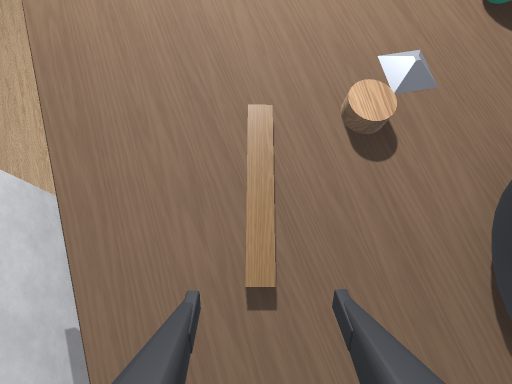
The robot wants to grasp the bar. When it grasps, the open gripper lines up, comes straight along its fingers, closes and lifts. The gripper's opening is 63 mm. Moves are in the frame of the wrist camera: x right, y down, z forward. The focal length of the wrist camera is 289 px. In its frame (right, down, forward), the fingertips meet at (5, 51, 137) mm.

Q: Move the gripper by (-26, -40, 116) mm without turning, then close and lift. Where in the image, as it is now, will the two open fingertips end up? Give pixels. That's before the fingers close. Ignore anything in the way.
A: (195, 204) and (267, 204)

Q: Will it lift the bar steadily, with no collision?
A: No.

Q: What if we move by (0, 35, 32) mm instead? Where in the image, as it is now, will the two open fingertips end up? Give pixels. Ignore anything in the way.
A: (211, 338) and (318, 336)

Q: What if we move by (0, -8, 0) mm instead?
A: (200, 282) and (332, 281)
